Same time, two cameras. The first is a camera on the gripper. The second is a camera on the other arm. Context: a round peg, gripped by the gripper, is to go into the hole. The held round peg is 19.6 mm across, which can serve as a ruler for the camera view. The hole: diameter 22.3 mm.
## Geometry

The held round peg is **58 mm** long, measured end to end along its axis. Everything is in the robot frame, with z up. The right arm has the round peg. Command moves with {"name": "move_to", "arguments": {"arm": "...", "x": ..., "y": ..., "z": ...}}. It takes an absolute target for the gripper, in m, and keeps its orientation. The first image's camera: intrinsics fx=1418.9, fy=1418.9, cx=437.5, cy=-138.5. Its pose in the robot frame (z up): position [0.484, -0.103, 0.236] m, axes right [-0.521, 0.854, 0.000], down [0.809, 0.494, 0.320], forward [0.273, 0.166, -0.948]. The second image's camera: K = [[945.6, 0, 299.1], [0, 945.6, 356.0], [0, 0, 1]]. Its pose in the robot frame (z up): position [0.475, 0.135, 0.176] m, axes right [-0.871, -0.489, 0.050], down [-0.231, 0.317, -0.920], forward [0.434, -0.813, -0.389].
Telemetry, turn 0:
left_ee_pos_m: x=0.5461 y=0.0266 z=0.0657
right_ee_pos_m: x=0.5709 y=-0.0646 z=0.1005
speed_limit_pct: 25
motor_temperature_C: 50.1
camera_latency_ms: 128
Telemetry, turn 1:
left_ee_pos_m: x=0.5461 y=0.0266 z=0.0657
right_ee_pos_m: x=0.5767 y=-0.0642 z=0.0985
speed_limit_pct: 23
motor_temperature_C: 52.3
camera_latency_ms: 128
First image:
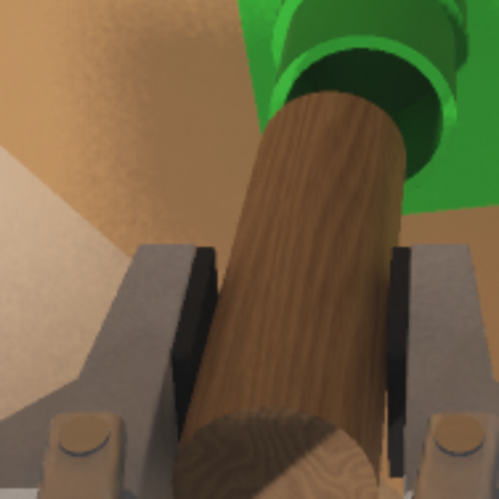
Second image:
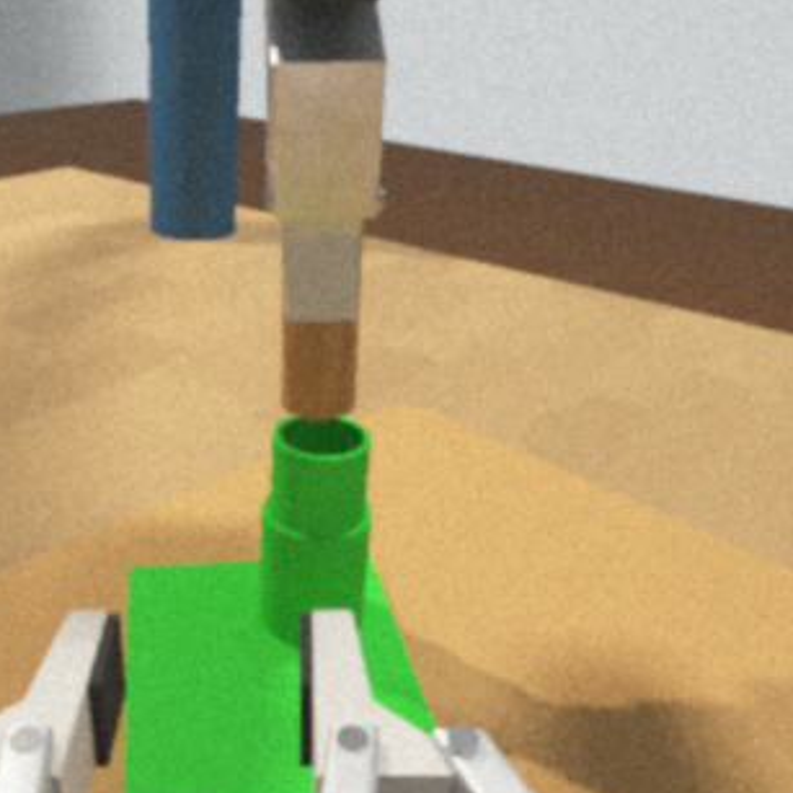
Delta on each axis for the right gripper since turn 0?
x=0.0058 y=0.0004 z=-0.0020
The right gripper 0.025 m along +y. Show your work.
Now at x=0.5767 y=-0.0642 z=0.0985
Move by x=0.0000 y=0.0250 z=0.0000
x: 0.5767 + 0.0000 = 0.5767
y: -0.0642 + 0.0250 = -0.0392
z: 0.0985 + 0.0000 = 0.0985
Answer: {"name": "move_to", "arguments": {"arm": "right", "x": 0.5767, "y": -0.0392, "z": 0.0985}}
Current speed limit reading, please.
23%
